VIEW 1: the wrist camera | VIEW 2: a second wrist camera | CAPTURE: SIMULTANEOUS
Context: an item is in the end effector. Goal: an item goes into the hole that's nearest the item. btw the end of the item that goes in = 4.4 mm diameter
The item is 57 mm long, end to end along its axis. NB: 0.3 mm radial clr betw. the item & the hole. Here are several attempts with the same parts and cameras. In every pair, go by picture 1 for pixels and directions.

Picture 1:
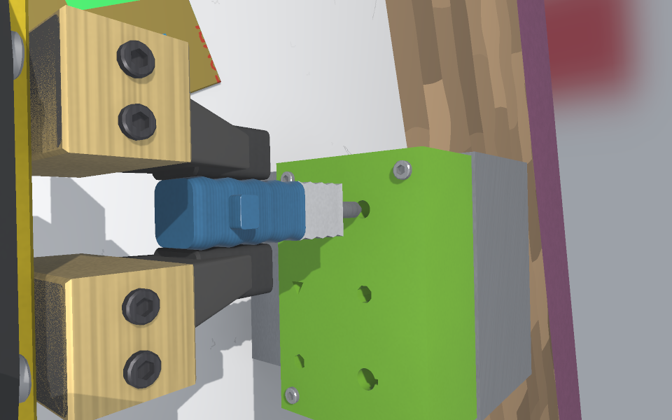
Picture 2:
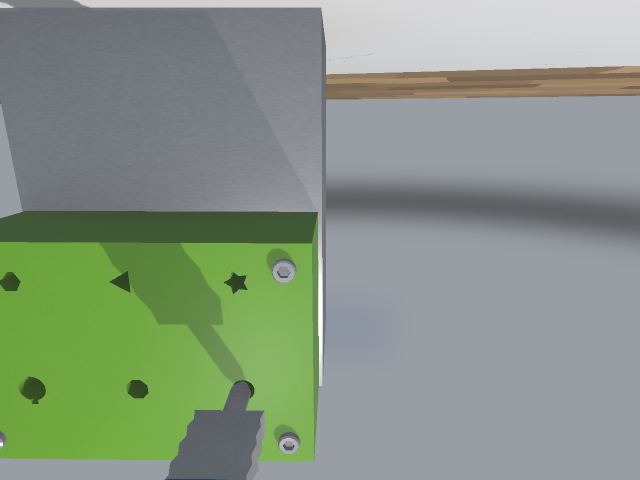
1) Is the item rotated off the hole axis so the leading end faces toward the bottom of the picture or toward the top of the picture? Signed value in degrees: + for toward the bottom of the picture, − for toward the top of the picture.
0
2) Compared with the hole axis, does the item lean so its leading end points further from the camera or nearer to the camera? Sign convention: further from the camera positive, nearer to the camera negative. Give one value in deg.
2
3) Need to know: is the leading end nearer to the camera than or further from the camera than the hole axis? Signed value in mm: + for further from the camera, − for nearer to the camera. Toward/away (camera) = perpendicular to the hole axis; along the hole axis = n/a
1.3
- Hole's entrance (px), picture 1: (362, 209)

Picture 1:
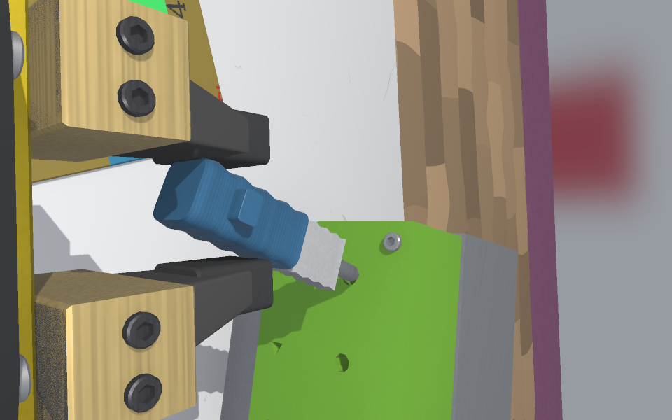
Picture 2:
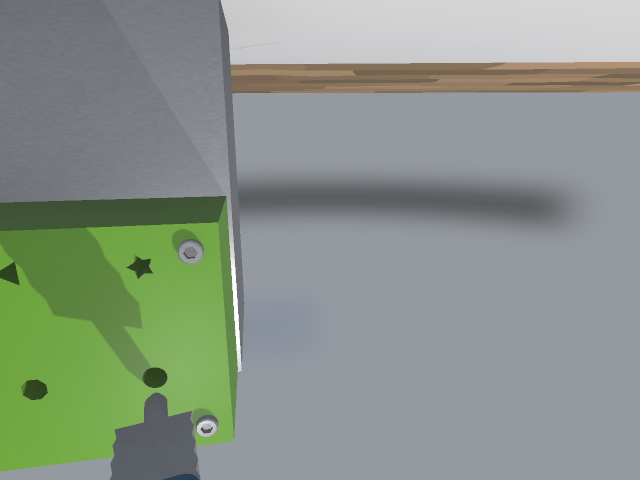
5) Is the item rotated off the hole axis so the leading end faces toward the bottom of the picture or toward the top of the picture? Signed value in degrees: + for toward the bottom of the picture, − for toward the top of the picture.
12
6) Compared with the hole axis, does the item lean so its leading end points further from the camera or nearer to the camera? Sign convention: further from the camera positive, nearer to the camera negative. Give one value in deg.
0
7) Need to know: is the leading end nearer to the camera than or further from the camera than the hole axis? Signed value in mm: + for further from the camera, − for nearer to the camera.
-3.3
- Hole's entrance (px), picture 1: (349, 276)

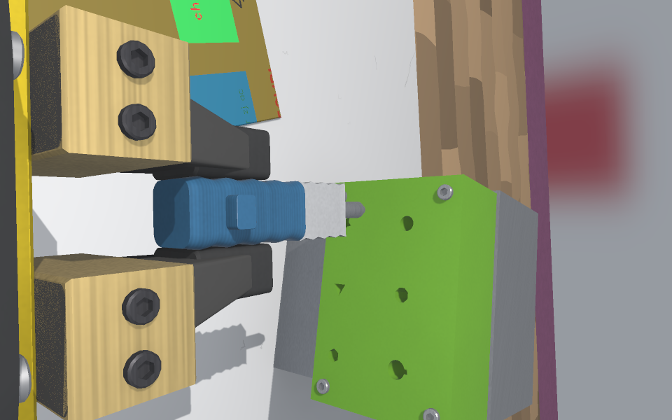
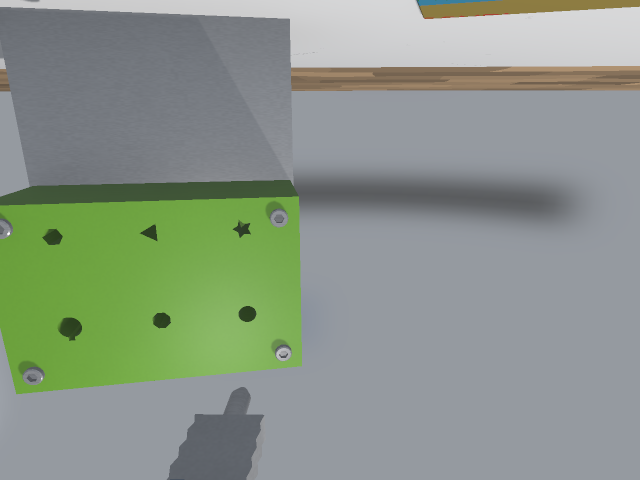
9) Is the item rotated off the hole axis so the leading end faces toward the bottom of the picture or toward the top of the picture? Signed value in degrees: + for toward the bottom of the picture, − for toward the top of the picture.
-10
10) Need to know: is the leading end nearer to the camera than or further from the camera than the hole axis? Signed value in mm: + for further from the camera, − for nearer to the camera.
-3.3
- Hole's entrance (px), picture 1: (406, 223)

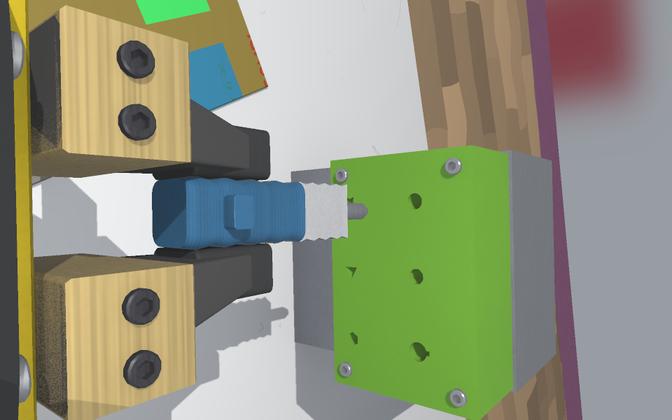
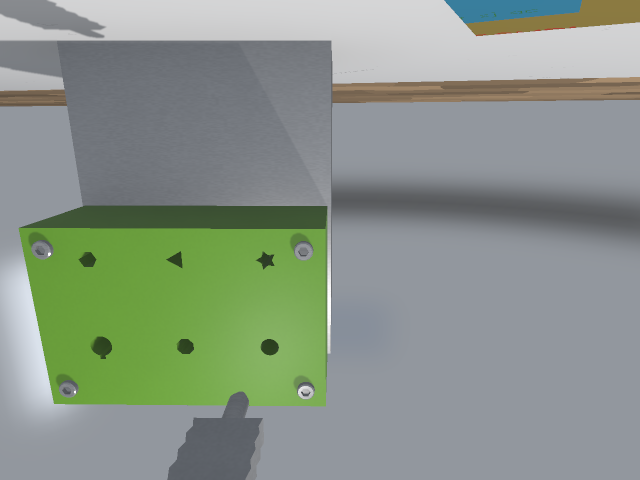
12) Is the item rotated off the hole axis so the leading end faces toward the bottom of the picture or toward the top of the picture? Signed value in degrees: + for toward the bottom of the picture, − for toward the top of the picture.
0
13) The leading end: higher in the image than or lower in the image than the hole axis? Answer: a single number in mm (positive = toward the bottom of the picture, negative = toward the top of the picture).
2.6
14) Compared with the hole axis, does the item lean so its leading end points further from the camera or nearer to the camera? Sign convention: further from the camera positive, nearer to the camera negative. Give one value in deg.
-2
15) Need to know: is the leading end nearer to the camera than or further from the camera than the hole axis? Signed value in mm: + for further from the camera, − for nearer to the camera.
1.9
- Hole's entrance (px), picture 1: (414, 201)
